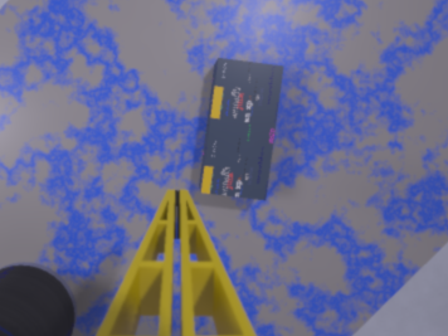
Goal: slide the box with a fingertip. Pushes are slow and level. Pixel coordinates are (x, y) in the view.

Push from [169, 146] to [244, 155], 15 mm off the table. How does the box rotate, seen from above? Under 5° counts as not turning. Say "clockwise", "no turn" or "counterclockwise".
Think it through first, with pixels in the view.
In the view, it goes mostly right.
The center of mass is at [238, 129].
The push's line passes below the center of mass.
Pushing right, below the center of mass, turns it counterclockwise.
Answer: counterclockwise
